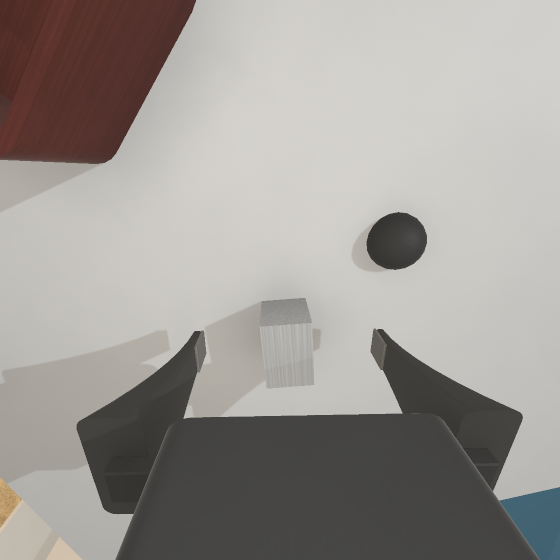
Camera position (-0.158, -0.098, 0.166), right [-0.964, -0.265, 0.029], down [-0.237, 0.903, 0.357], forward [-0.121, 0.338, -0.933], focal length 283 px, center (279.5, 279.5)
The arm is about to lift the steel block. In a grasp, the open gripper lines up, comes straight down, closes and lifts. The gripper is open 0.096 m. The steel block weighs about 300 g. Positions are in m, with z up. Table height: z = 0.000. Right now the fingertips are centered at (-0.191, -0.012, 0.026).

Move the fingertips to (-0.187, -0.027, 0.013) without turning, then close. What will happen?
It's held firmly, and lifts cleanly.

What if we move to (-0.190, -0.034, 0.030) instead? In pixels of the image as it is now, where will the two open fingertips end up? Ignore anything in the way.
(208, 311) and (386, 310)

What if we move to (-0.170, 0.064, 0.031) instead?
(150, 438) and (300, 435)
